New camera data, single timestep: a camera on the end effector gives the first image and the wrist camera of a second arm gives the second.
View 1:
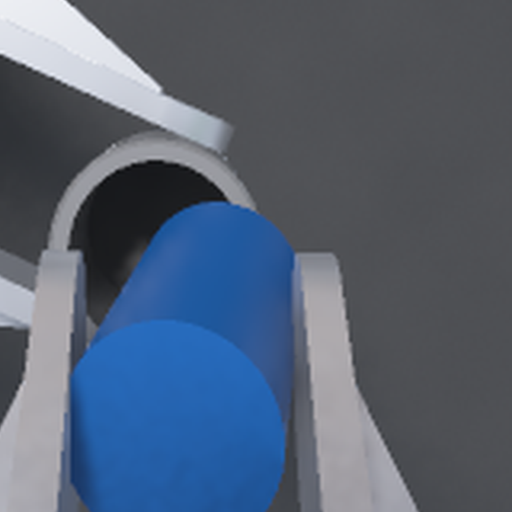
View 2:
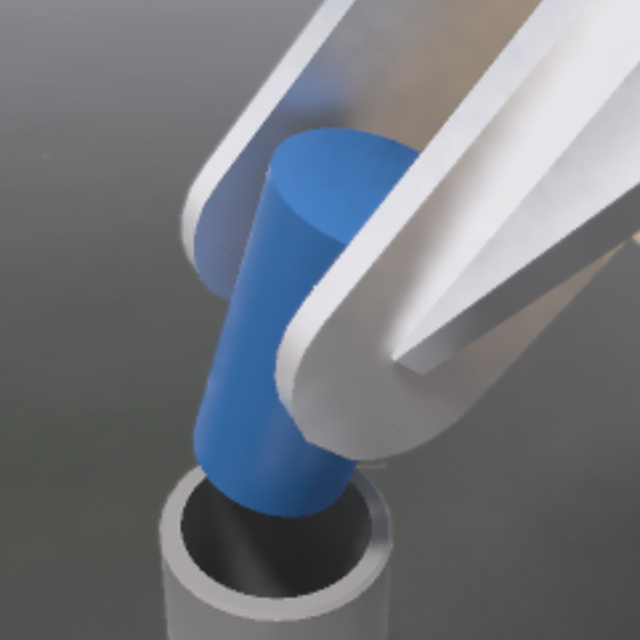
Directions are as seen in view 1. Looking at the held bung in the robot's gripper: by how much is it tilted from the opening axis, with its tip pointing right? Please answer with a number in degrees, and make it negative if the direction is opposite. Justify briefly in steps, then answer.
Tip at (221, 283)
20 mm back along its center line: (186, 389)
If it were straight, that would be at (227, 319)
The difference has a component of 42.4 px left
At about 14.5 px/mm, that's 42.4 / 14.5 = 2.9 mm
Its back end leans asin(2.9 / 20) = 8° that way, so its tip points right
=> 8
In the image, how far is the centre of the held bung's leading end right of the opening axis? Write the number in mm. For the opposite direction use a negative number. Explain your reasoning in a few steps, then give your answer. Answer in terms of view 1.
Tip at (221, 283), opening at (156, 254)
Gap along the axis ≈ 1.9 mm
Pushed straight in, it lands at (221, 280)
Its miss has a component of 64.3 px right
Scale that way ≈ 12.03 px/mm
Offset = 64.3 / 12.03 = 5.3 mm
=> 5.3
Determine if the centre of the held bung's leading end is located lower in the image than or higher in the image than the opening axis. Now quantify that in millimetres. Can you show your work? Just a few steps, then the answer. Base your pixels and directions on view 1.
Tip at (221, 283), opening at (156, 254)
Gap along the axis ≈ 1.9 mm
Pushed straight in, it lands at (221, 280)
Its miss has a component of 26.0 px down in the image
Scale that way ≈ 12.89 px/mm
Offset = 26.0 / 12.89 = 2.0 mm
=> Lower, 2.0 mm
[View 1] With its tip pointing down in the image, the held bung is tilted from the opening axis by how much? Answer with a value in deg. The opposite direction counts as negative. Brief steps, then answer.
Tip at (221, 283)
20 mm back along its center line: (186, 389)
If it were straight, that would be at (227, 319)
The difference has a component of 72.1 px down in the image
At about 15.75 px/mm, that's 72.1 / 15.75 = 4.6 mm
Its back end leans asin(4.6 / 20) = 13° that way, so its tip points up in the image
=> -13
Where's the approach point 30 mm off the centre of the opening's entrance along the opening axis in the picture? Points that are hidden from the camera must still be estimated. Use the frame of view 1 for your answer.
(147, 303)
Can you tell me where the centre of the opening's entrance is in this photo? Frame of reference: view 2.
(275, 521)
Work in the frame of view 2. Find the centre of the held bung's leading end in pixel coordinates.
(271, 452)
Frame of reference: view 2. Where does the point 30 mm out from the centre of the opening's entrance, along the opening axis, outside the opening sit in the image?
(272, 203)
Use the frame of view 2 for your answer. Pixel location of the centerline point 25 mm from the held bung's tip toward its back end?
(364, 213)
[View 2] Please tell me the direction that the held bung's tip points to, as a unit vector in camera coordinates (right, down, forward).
[-0.24, 0.78, 0.57]
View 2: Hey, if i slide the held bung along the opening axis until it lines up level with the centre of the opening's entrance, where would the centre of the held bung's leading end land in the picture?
(271, 469)
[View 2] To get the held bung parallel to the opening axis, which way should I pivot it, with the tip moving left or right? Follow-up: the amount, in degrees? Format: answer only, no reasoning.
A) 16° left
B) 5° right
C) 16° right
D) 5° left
C
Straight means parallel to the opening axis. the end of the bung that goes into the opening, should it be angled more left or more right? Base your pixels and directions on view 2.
right
